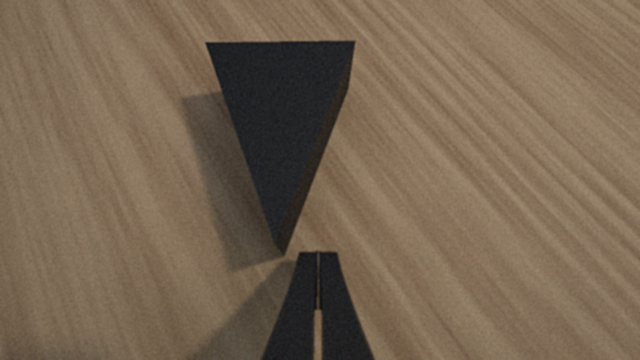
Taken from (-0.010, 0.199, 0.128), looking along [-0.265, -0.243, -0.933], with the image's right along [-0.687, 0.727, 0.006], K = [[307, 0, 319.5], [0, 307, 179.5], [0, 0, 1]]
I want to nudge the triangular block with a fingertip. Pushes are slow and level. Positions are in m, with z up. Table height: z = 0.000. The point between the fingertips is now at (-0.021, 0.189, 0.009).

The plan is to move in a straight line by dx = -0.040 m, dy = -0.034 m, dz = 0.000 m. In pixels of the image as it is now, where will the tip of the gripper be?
(325, 134)

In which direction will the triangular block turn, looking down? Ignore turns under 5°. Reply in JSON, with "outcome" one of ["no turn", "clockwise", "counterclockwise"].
{"outcome": "no turn"}

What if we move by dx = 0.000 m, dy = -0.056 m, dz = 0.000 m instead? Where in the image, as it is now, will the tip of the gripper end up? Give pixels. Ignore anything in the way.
(221, 162)

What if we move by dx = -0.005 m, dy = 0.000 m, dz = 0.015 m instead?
(328, 239)
